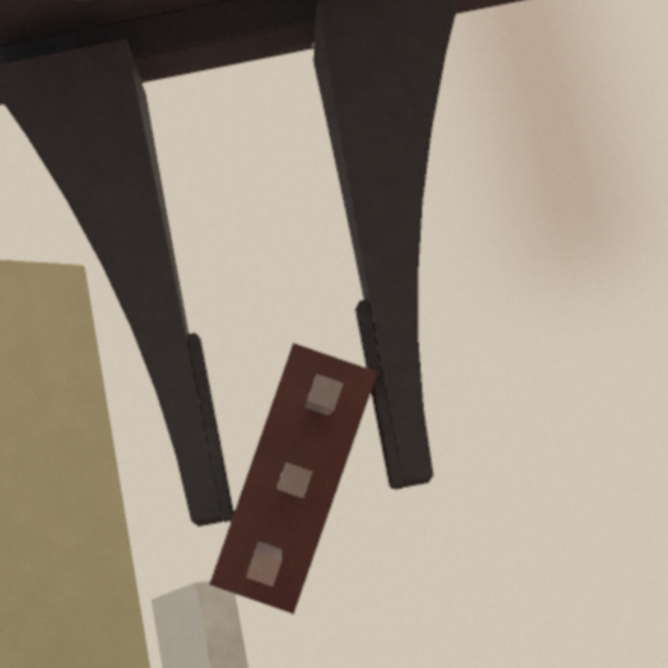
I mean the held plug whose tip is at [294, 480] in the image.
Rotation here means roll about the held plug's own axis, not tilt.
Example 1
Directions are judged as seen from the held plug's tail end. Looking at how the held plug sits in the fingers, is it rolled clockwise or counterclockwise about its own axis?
Counterclockwise
